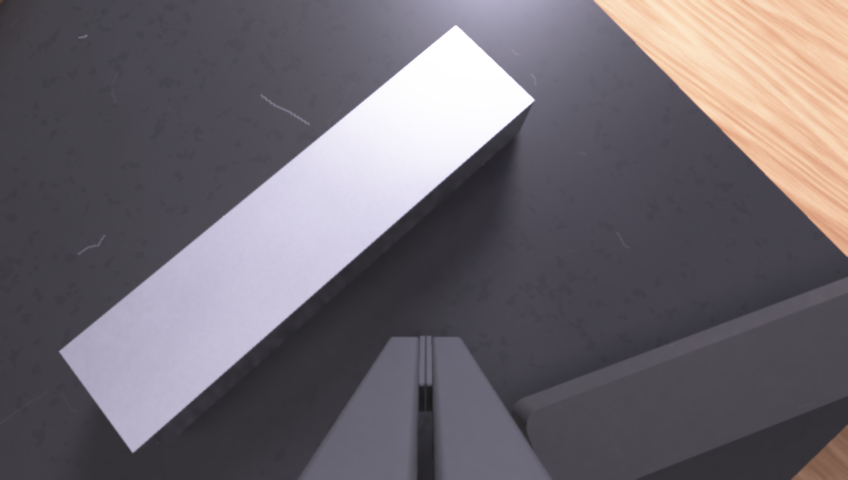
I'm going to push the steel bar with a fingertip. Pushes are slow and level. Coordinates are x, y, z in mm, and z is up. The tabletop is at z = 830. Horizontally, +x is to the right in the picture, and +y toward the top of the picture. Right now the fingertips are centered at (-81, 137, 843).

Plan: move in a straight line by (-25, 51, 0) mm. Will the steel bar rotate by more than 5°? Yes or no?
Yes

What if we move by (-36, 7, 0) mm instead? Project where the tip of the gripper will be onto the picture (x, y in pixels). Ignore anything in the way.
(282, 318)
